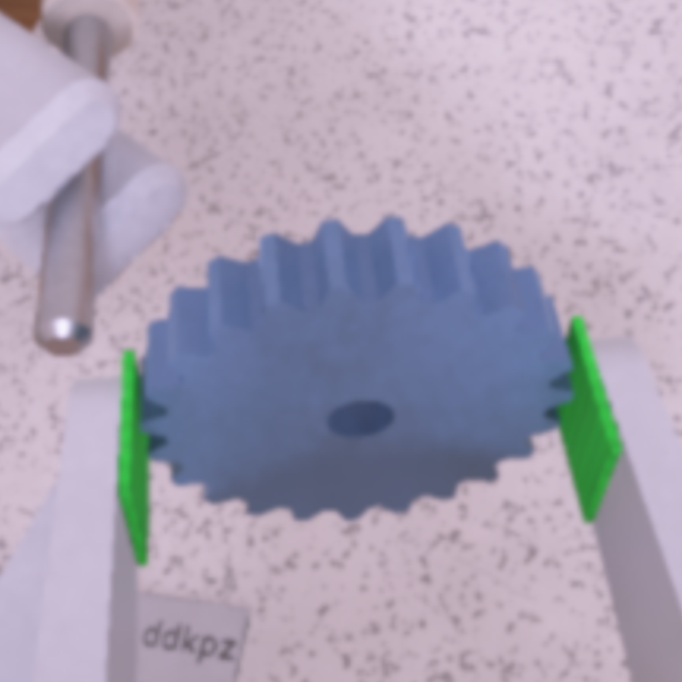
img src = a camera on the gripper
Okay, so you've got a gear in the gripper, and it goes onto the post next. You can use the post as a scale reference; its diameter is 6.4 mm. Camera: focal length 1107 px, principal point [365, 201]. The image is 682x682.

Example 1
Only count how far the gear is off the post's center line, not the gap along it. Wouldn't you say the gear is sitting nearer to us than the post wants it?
Yes

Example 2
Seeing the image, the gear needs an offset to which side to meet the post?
The left

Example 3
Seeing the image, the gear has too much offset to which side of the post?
The right

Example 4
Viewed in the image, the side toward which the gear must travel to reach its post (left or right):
Left
